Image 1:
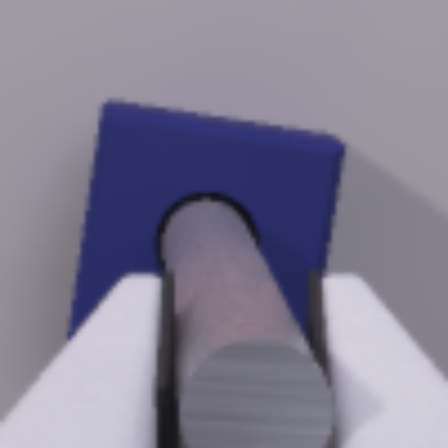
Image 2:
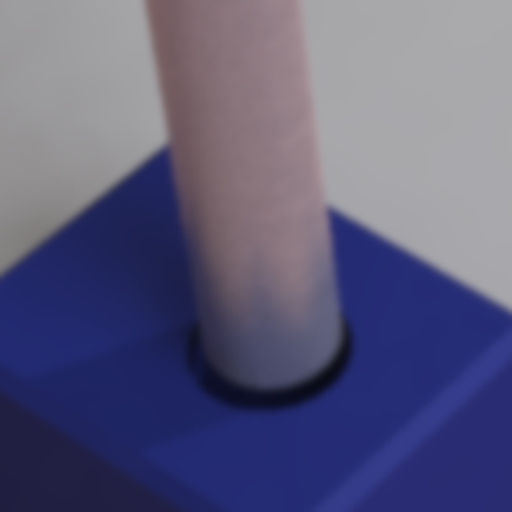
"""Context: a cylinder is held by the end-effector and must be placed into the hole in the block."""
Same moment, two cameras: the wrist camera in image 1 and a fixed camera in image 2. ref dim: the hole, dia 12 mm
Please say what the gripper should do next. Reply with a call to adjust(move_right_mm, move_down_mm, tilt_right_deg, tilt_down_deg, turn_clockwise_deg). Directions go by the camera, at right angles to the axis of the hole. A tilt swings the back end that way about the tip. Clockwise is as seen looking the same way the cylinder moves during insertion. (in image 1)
adjust(0.1, 0.3, -2, 0, 0)
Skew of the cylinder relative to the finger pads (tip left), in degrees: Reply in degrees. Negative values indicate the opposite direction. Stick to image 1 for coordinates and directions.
3
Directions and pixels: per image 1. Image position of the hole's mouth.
(207, 244)
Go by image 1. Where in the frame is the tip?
(206, 243)
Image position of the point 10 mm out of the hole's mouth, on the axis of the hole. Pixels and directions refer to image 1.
(207, 255)
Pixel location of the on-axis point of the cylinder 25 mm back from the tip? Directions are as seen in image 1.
(216, 276)
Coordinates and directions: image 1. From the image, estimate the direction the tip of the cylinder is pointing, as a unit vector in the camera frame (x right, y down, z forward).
[-0.06, -0.12, 0.99]
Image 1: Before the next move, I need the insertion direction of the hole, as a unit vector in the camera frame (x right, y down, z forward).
[-0.03, -0.11, 0.99]
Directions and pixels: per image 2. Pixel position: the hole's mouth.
(269, 348)
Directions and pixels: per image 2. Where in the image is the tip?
(272, 335)
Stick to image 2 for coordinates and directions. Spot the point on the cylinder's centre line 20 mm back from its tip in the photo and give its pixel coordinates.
(243, 138)
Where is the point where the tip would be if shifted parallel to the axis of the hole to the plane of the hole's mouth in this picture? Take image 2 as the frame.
(274, 348)
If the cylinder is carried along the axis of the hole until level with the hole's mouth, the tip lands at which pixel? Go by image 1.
(206, 241)
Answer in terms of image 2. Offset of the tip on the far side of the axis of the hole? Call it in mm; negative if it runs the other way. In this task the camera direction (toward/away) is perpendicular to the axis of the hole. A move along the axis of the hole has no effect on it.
0
